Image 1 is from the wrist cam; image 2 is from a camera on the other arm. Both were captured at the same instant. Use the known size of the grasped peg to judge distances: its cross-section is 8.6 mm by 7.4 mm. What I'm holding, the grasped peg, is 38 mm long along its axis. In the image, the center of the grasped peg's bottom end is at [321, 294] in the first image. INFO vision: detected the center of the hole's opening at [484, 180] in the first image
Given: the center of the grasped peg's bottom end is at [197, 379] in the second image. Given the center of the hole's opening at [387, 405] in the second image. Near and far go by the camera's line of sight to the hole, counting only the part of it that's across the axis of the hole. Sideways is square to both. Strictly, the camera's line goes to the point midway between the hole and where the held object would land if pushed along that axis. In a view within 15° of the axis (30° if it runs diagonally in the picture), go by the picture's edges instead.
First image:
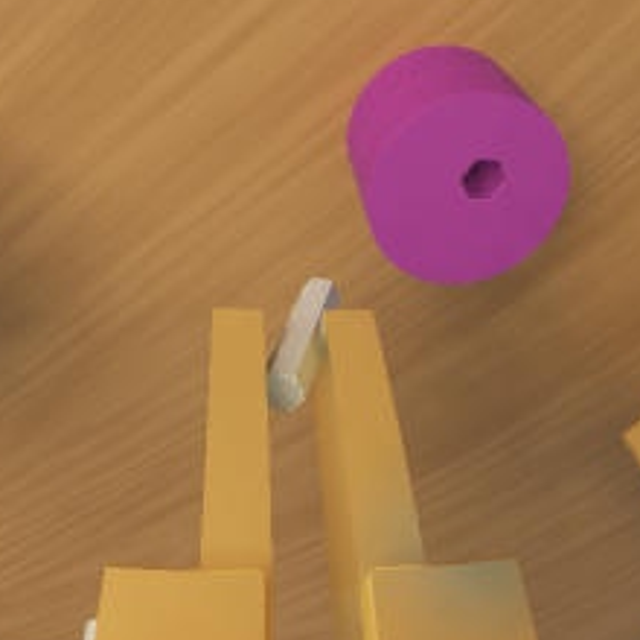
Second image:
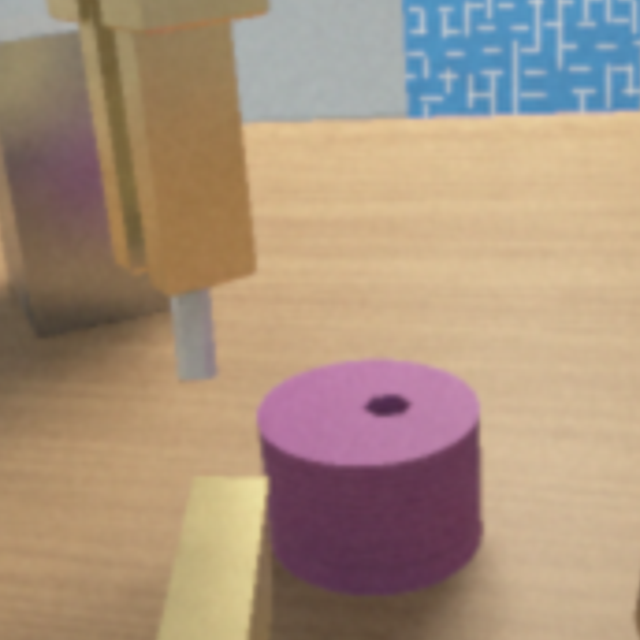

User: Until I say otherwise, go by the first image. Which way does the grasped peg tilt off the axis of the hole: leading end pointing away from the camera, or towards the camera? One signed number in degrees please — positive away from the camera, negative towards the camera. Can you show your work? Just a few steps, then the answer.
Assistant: Leading end at [321, 294]
30 mm back along its center line: [290, 369]
If it were straight, that would be at [336, 397]
The difference has a component of 34.0 px towards the camera
At about 4.07 px/mm, that's 34.0 / 4.07 = 8.4 mm
Its rear end leans asin(8.4 / 30) = 16° that way, so its leading end points away from the camera
Answer: 16

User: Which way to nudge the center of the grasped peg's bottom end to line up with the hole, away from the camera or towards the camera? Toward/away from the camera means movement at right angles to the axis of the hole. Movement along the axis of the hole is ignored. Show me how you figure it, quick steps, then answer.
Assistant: The first image: leading end at [321, 294], hole at [484, 180]
The second image: leading end at [197, 379], hole at [387, 405]
Let g be the gap along the axis, d the offset away from the first image's camera, and s the offset to the right in the first image
s ≈ -39.8 mm
In the first image it looks 2.1 mm out along the axis: 0.57 g + 0.8 d + 0.19 s = 2.1
In the second image it looks 7.4 mm out along the axis: 0.88 g - 0.4 d - 0.24 s = 7.4
Solving: g = 2.3 mm, d = 10.4 mm
Answer: Towards

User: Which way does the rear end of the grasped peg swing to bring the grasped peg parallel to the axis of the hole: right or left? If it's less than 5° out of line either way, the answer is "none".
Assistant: Right

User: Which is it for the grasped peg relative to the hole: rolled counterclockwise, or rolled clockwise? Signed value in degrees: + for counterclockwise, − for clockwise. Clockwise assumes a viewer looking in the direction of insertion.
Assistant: 0
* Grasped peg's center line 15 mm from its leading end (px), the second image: [191, 308]
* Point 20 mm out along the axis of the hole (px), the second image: [381, 313]
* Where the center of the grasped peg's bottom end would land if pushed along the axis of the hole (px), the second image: [199, 389]
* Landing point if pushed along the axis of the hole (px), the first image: [319, 287]
